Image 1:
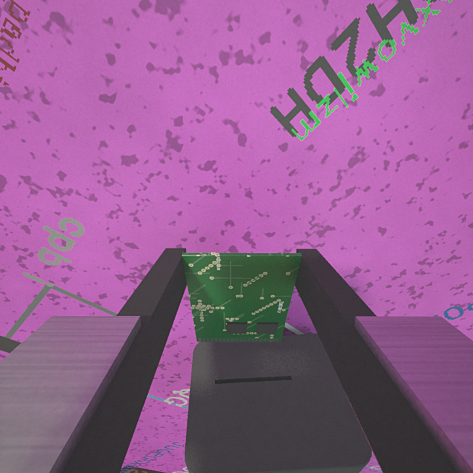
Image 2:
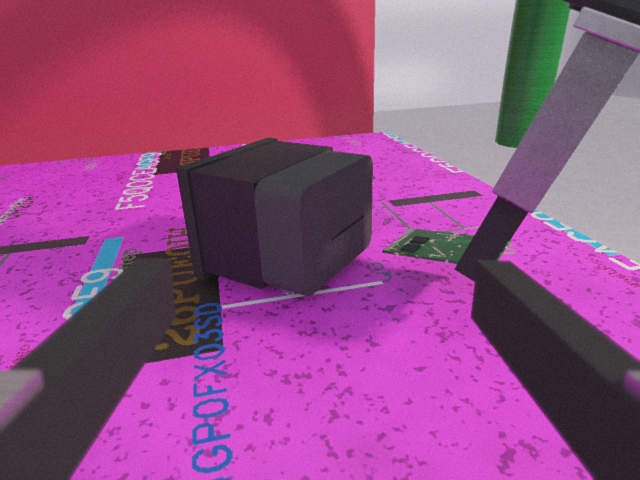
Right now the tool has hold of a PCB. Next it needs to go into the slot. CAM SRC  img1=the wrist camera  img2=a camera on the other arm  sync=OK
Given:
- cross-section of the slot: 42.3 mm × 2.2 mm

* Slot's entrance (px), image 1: [253, 379]
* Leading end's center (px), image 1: [238, 340]
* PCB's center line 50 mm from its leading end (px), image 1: [241, 276]
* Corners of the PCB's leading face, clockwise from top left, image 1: [197, 339], [279, 339], [280, 342], [197, 342]
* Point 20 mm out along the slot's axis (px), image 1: [254, 360]
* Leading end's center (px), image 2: [397, 239]
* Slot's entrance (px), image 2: [348, 227]
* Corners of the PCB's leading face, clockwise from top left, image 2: [382, 250], [410, 228], [410, 230], [382, 252]
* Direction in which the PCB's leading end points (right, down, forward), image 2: [-0.83, -0.12, 0.55]
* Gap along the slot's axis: 30.0 mm
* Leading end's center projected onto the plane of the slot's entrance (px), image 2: [354, 230]
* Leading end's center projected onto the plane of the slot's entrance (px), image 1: [239, 370]
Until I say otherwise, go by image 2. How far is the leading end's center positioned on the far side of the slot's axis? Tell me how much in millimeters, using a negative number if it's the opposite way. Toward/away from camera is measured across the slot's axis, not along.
+9.1
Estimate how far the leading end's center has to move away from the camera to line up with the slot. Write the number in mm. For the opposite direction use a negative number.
-9.1
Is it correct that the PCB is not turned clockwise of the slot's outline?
No
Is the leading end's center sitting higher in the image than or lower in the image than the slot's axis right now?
Lower
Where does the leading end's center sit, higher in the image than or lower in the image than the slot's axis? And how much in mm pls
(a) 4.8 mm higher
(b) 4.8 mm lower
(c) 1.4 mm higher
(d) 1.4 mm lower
d
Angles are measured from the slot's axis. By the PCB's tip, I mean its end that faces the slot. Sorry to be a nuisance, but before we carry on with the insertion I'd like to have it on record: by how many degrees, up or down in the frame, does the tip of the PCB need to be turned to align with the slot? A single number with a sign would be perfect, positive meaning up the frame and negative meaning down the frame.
+4°
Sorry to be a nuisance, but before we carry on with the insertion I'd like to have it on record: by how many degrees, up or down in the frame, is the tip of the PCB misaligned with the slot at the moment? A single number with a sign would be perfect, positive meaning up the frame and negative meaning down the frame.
-4°
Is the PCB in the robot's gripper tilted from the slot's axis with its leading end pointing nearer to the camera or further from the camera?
Further
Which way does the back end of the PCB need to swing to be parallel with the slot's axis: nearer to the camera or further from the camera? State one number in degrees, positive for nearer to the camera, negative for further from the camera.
-3
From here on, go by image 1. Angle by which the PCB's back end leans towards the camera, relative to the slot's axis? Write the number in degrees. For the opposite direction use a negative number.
+5
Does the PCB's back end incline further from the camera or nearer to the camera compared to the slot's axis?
Nearer
